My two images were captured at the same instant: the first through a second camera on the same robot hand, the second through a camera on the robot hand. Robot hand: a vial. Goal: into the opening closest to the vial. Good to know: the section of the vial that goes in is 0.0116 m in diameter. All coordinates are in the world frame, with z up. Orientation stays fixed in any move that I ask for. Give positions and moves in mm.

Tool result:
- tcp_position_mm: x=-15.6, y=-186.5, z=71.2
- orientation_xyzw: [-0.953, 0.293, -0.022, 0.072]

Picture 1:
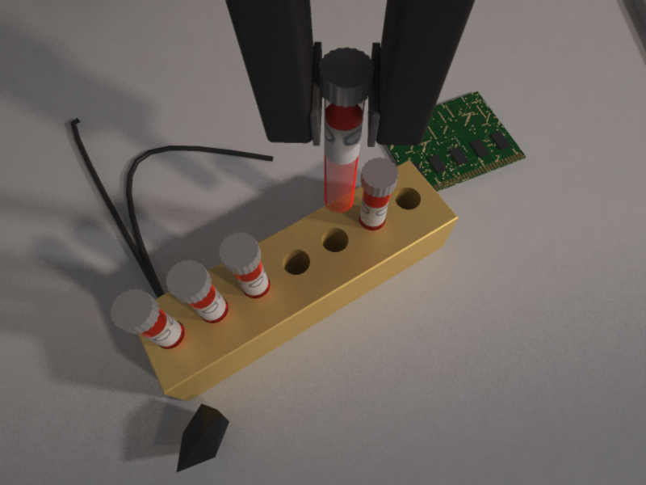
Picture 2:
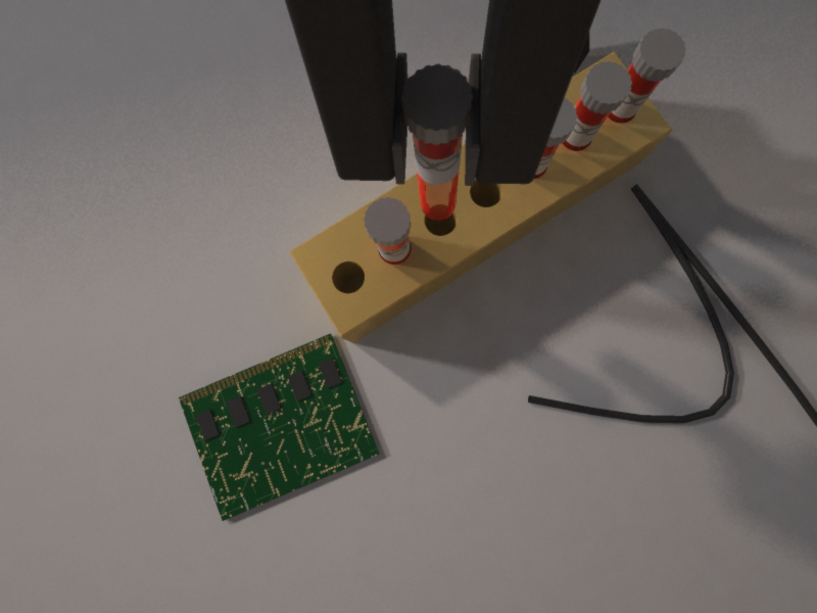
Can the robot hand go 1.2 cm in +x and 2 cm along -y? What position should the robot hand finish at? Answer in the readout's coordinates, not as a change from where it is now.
x=-3.6, y=-206.5, z=71.2
